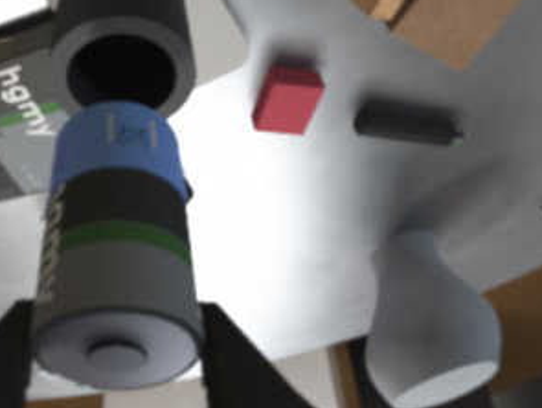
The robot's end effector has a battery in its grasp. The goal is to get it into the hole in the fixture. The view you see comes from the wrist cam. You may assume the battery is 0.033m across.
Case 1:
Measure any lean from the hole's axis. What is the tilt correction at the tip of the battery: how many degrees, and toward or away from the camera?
6° toward the camera
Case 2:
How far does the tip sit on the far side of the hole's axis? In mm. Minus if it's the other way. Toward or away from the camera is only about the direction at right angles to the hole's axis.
0.8
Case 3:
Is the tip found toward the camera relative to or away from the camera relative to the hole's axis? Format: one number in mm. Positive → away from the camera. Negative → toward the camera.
0.8
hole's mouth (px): (121,78)
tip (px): (117,151)
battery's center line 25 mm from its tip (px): (117,220)
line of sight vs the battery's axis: 40°
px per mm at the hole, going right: 3.3
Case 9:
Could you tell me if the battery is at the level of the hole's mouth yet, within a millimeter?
no
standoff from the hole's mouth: 29.2 mm
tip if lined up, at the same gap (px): (121,149)
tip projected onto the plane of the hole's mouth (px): (118,80)
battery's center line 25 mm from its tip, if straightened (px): (117,227)
